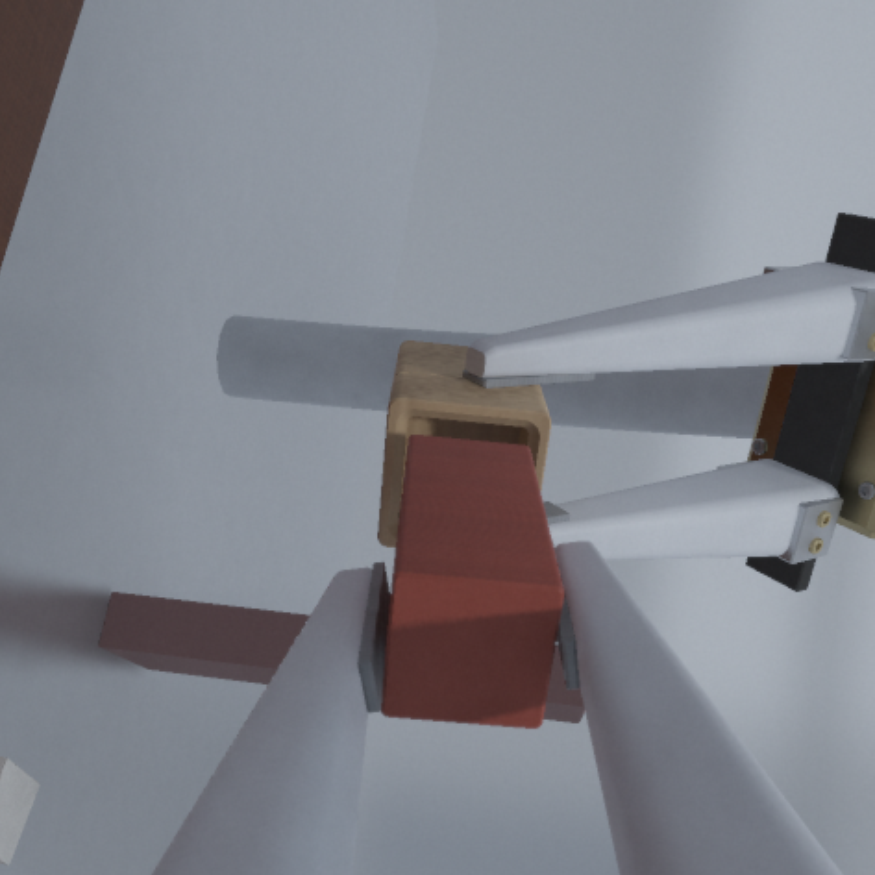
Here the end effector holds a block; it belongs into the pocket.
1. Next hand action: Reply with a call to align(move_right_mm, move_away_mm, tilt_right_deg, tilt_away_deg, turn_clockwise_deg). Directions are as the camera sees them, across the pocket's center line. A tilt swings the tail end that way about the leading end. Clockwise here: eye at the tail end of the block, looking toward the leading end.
align(-0.1, -0.3, 0, 0, 0)
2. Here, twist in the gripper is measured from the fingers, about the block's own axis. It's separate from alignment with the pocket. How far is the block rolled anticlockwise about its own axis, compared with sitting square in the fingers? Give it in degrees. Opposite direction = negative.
-14
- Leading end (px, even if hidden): (463, 495)
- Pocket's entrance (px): (462, 482)
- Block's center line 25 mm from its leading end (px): (465, 552)
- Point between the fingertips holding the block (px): (465, 573)
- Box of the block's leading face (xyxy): [401, 435, 528, 552]
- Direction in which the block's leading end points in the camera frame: [-0.02, -0.41, 0.91]
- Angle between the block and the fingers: 0°
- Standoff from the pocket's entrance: 6 mm
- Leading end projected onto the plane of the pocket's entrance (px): (463, 483)
